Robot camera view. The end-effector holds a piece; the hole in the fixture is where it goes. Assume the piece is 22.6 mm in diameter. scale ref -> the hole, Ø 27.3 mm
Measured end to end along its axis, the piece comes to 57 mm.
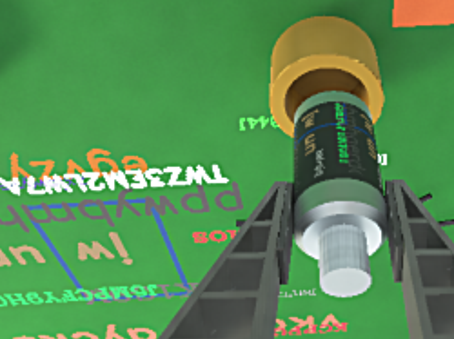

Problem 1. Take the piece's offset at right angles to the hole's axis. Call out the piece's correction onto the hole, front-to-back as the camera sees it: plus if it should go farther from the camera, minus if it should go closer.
+5.8 mm
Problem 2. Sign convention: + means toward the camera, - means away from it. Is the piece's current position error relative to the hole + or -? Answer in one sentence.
The error is +.
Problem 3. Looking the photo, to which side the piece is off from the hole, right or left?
Right
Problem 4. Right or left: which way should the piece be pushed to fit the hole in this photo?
It should be pushed to the left.
